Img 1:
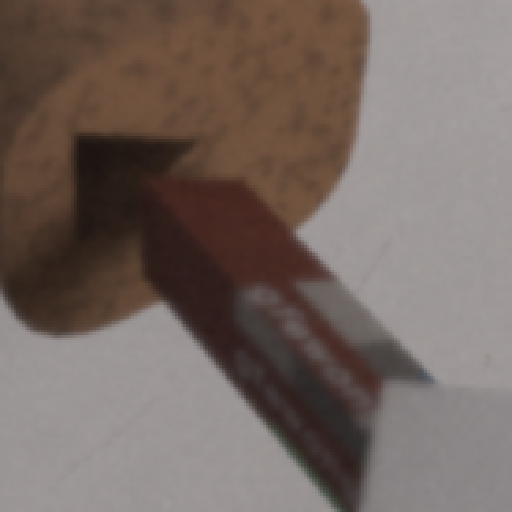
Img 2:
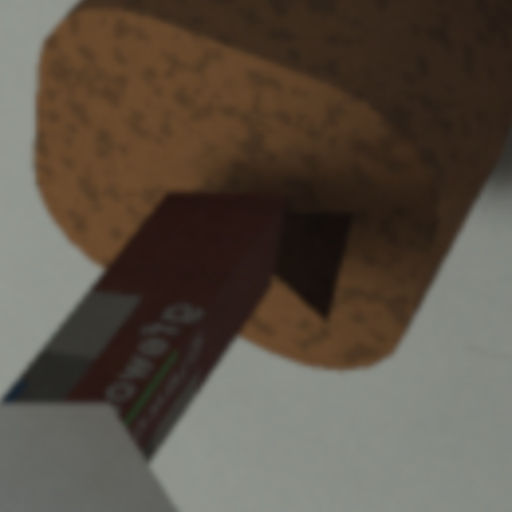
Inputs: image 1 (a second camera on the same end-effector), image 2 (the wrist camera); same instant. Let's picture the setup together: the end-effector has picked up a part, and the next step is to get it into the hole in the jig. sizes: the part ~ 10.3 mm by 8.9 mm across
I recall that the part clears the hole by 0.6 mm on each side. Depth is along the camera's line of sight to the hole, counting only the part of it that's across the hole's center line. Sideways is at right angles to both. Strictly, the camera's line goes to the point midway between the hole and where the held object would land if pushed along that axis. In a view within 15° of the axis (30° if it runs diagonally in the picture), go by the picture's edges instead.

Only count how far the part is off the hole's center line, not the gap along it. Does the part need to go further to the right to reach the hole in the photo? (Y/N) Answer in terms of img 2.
Y
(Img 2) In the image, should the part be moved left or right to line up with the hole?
Right
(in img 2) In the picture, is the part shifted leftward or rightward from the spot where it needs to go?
It's shifted leftward.
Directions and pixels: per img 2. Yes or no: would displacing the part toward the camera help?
No
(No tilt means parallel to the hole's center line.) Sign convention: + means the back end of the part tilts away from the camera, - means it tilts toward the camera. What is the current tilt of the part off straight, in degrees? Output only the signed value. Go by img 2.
+2
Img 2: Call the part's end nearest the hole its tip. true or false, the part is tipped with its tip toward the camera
true
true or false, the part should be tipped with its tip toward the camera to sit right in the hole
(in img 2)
false
